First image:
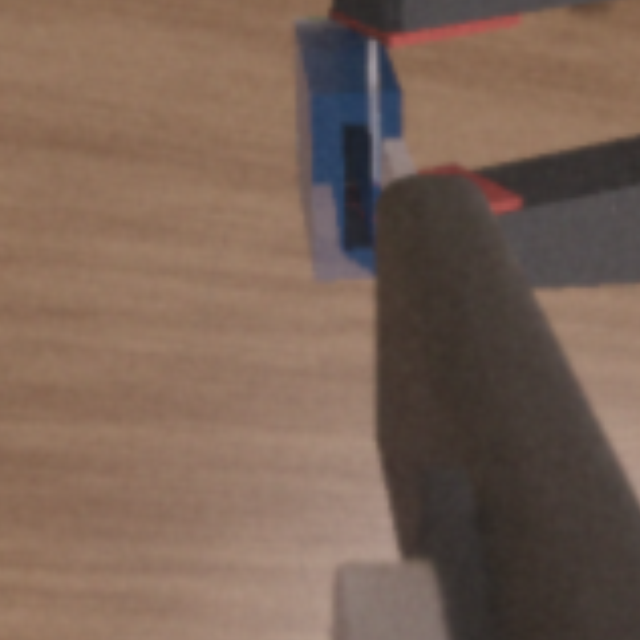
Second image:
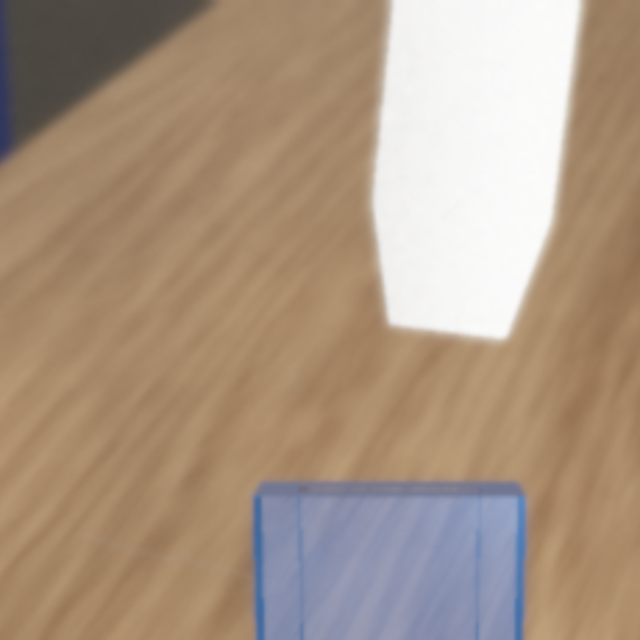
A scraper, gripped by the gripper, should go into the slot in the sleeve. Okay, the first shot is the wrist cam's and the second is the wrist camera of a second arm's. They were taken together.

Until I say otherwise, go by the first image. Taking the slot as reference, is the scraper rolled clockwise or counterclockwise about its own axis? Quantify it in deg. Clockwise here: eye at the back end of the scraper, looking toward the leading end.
1° clockwise
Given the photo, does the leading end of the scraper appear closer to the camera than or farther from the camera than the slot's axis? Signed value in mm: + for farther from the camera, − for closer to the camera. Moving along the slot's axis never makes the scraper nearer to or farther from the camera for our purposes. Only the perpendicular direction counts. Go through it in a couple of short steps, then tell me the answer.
The first image: leading end at (386, 185), slot at (358, 187)
The second image: leading end at (447, 330), slot at (389, 488)
Let g be the gap along the axis, d the offset away from the first image's camera, and s the offset to the right in the first image
s ≈ 2.6 mm
In the first image it looks 0.5 mm out along the axis: 0.34 g + 0.94 d - 0.02 s = 0.5
In the second image it looks 10.9 mm out along the axis: 0.99 g - 0.03 d - 0.12 s = 10.9
Solving: g = 11.2 mm, d = -3.5 mm
Answer: -3.5
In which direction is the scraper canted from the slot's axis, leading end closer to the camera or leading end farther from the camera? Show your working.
If it were straight, the scraper would be seen about 20° from end-on
It's seen about 14° from end-on
Its back end leans 20 - 14 = 6° closer to the camera, so its leading end points farther from the camera
Answer: farther
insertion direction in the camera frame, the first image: [-0.05, -0.23, 0.97]
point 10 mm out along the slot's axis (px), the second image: (389, 347)
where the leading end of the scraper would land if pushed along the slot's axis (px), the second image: (445, 491)
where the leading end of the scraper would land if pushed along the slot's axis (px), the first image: (375, 147)
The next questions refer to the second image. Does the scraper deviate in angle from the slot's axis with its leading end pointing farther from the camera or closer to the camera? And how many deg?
1° closer
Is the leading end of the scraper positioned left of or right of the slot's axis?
right
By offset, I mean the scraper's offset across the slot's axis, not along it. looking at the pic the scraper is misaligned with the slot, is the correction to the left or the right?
to the left
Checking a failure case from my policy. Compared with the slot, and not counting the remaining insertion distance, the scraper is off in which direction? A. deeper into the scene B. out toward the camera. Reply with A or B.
B
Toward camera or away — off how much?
1.7 mm toward the camera.
